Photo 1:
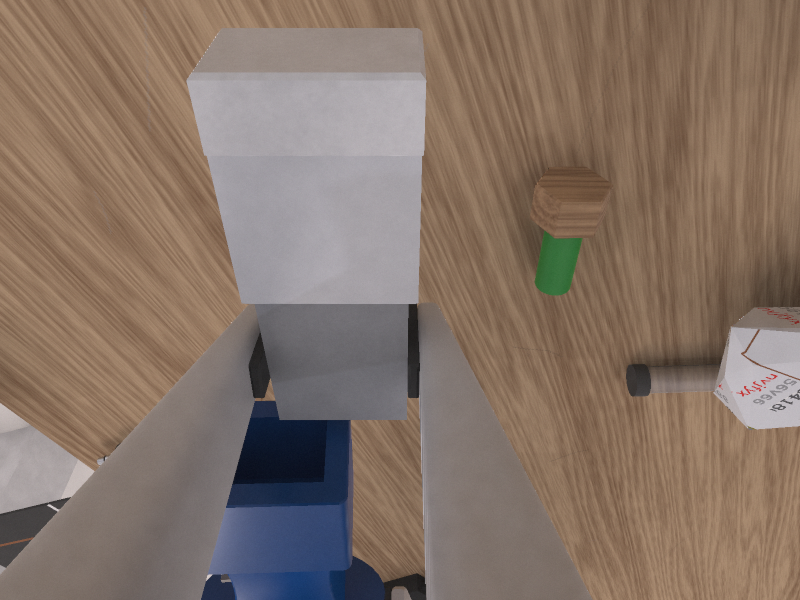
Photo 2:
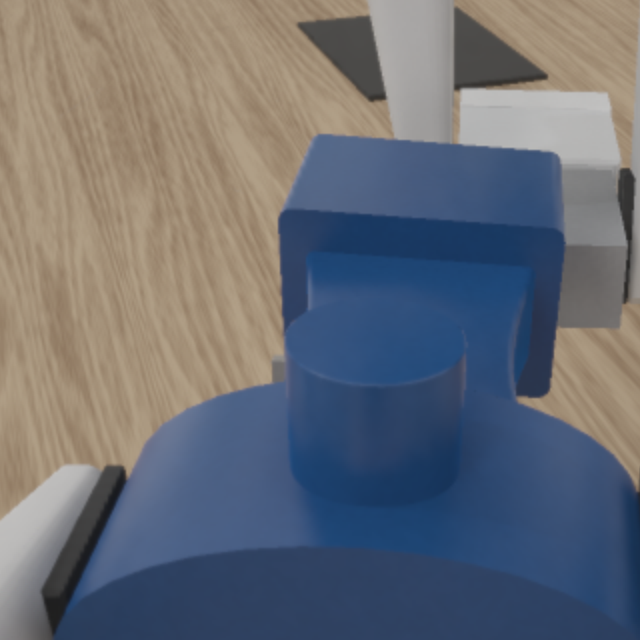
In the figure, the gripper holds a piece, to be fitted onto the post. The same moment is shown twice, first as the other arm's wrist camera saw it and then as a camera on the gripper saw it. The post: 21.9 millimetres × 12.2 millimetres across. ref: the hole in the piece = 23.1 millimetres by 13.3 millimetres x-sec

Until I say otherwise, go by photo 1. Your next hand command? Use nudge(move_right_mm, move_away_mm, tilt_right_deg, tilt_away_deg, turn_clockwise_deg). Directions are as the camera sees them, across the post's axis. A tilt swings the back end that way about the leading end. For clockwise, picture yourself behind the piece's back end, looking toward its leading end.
nudge(16.5, 5.9, 1, 0, -2)

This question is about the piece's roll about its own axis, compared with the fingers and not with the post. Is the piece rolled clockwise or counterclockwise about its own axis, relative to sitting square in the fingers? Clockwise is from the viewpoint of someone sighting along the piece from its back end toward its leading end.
clockwise

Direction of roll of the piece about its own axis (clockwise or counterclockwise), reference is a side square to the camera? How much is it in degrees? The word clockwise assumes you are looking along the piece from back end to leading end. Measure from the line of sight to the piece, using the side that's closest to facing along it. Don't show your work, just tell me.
18° counterclockwise
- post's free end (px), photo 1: (345, 392)
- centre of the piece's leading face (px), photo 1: (258, 448)
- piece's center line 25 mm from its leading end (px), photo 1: (274, 522)
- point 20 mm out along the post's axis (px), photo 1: (351, 456)
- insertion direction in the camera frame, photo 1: [0.00, -0.75, -0.67]
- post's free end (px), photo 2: (543, 286)
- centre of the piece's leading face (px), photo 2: (434, 223)
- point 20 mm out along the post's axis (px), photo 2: (548, 359)
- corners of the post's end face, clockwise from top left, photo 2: (462, 242), (627, 246), (620, 328), (462, 325)
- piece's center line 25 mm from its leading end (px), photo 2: (419, 313)
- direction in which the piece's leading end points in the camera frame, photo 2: [0.01, -0.60, 0.80]
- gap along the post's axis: 0.30 cm
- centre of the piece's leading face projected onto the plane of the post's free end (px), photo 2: (435, 214)
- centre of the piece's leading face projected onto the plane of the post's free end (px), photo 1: (255, 438)
